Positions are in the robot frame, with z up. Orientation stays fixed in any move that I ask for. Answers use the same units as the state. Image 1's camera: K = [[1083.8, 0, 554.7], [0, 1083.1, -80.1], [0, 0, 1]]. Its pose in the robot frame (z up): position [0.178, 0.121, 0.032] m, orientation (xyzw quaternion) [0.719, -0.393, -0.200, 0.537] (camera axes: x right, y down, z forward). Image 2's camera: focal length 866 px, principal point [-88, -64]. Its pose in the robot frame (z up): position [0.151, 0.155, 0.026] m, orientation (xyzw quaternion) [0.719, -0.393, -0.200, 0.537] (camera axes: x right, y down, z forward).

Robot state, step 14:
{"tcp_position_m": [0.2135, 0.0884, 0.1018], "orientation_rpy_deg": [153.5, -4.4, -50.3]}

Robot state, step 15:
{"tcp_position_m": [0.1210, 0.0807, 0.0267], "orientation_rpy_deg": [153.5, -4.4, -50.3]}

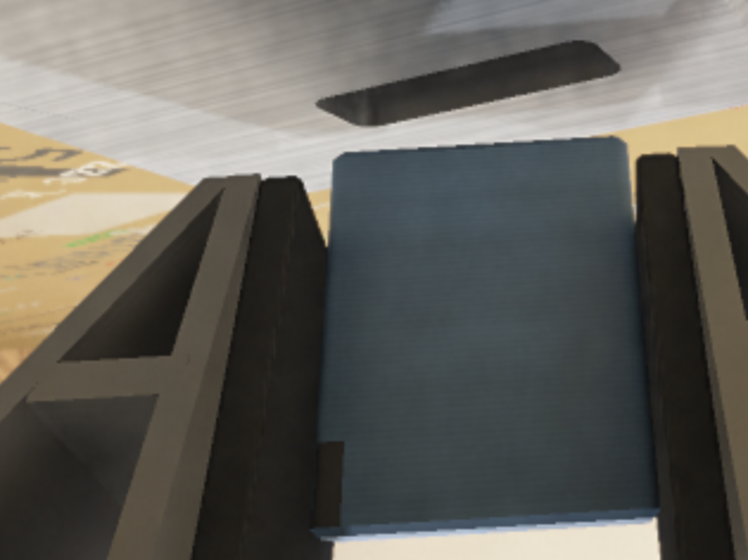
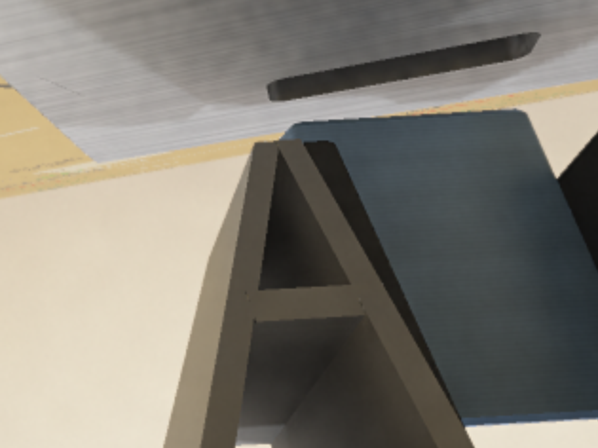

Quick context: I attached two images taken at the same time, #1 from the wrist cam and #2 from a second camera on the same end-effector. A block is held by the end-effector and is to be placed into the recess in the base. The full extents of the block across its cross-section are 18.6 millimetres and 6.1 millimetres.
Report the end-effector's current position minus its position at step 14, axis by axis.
[-0.0925, -0.0077, -0.0751]
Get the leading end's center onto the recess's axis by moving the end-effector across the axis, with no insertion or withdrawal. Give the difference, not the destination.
[0.0028, 0.0029, -0.0006]
